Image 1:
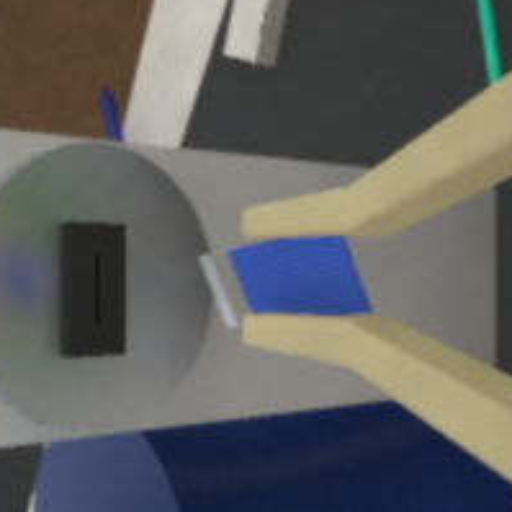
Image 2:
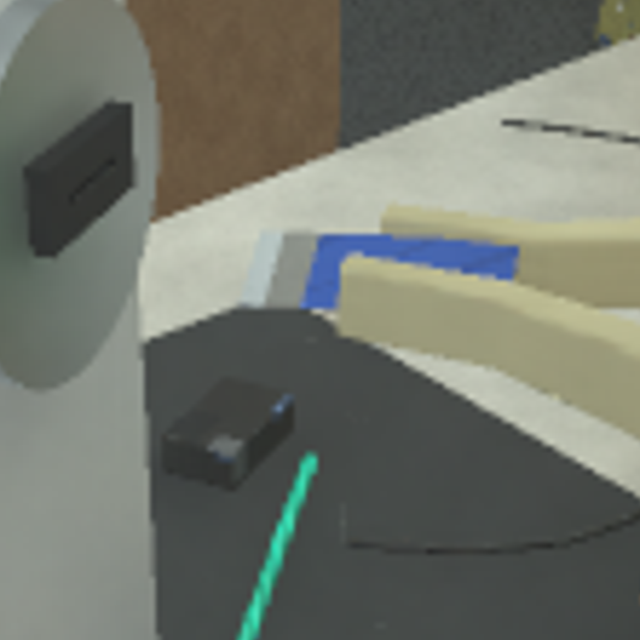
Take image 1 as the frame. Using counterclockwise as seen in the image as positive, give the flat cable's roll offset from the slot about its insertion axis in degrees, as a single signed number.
22
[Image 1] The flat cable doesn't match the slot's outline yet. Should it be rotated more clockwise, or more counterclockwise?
It should be rotated more clockwise.
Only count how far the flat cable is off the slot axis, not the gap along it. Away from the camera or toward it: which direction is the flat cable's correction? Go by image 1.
Toward the camera.
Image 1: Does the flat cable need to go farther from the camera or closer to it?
Closer to the camera, by 11 mm.
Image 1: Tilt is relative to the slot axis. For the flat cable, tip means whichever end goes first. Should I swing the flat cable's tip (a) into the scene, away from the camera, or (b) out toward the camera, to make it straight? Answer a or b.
b
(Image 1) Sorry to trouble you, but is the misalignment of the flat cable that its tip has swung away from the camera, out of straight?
Yes
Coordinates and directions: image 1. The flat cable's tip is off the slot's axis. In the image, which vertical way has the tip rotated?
Down
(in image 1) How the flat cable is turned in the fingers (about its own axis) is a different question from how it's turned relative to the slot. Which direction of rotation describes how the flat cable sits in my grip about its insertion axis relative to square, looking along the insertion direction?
Counterclockwise
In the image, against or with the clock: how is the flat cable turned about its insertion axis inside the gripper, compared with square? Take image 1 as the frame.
against the clock
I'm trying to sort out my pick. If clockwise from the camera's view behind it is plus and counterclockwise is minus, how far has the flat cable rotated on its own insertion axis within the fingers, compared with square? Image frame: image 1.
-23°
